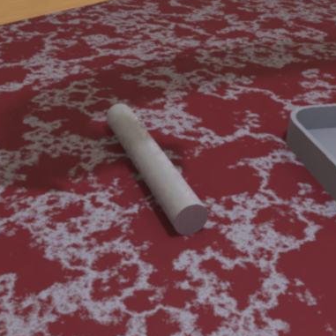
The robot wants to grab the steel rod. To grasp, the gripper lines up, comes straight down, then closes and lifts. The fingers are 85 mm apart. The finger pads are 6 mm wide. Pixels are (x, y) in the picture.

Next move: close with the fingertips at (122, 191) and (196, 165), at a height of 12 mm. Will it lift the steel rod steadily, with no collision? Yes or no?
No
